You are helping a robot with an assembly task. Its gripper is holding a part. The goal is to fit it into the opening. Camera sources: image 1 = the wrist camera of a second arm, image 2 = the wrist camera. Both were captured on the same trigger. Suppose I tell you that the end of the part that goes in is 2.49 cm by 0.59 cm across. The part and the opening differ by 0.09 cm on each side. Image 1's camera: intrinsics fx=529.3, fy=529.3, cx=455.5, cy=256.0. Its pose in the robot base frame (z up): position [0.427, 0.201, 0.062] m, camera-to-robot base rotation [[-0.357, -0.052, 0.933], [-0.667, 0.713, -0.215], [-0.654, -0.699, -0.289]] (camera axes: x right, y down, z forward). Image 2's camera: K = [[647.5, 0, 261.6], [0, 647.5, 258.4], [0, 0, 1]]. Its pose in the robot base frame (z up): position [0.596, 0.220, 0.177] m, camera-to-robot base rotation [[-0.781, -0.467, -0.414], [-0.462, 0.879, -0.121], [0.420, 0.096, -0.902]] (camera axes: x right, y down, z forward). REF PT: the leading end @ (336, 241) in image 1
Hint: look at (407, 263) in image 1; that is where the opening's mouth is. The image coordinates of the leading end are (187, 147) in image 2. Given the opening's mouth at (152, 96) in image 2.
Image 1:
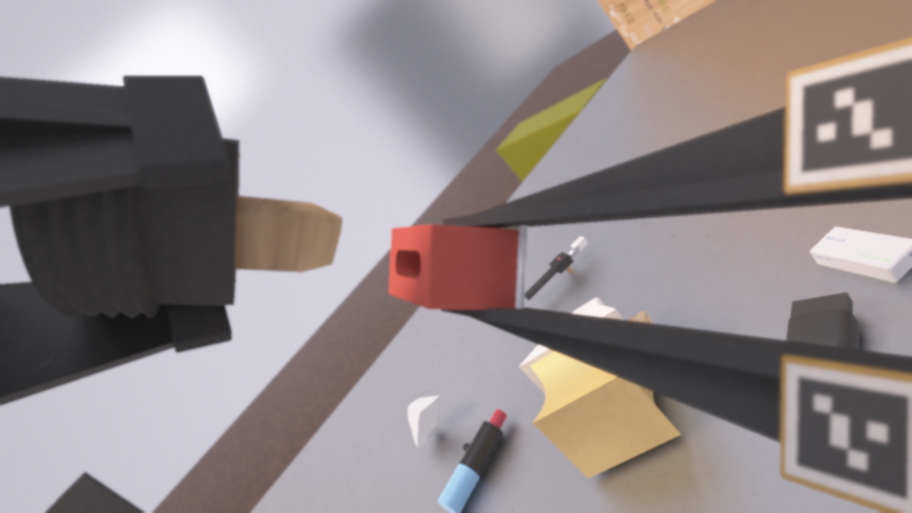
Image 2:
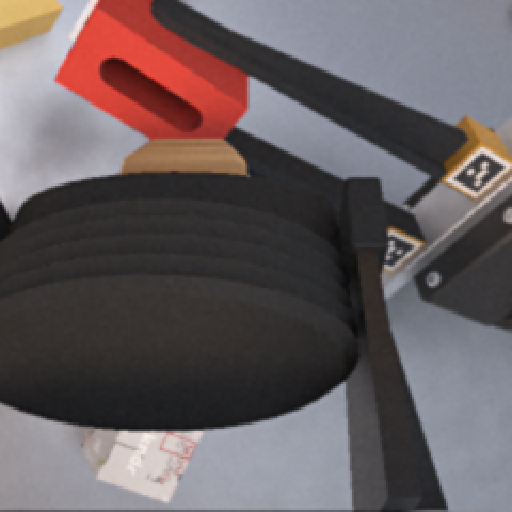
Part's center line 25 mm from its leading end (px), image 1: (229, 234)
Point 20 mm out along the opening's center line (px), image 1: (335, 261)
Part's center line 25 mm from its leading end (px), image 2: (176, 219)
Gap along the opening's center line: 21.1 mm
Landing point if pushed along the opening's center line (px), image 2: (194, 99)
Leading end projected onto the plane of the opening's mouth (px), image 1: (416, 245)
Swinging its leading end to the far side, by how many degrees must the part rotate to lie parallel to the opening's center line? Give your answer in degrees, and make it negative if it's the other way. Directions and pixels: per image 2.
-1.2
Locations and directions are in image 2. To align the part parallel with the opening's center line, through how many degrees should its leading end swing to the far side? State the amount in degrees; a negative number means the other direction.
-1.2
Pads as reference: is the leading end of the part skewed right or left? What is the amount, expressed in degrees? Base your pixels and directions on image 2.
Left, 0.8°
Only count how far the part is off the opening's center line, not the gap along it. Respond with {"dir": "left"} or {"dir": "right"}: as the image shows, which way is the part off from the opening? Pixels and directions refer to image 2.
{"dir": "right"}
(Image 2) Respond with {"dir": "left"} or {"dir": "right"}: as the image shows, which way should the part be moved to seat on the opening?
{"dir": "left"}
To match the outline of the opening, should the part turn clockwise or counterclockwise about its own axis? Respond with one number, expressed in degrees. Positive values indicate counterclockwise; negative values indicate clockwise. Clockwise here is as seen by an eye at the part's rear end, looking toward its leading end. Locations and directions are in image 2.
-37.2
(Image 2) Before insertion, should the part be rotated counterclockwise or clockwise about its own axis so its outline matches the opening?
Clockwise
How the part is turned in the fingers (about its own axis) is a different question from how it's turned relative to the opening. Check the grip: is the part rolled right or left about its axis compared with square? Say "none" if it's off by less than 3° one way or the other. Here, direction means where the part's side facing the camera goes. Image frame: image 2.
none
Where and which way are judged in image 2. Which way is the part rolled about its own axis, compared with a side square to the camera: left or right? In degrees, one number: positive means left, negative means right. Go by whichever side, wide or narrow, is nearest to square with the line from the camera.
+11.3
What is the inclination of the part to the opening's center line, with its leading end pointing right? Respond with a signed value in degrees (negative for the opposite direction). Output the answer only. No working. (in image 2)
-0.5
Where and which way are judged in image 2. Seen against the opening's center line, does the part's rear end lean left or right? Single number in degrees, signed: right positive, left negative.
+0.5
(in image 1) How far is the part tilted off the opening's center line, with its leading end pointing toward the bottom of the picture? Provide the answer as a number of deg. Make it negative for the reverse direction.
+1.3
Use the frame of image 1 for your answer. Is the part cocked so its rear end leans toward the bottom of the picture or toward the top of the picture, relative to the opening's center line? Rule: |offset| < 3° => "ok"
ok
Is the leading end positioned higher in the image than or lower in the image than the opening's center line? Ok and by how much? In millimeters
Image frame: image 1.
Higher, 5.2 mm
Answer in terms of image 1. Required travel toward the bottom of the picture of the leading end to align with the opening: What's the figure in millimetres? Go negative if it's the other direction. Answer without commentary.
+5.2
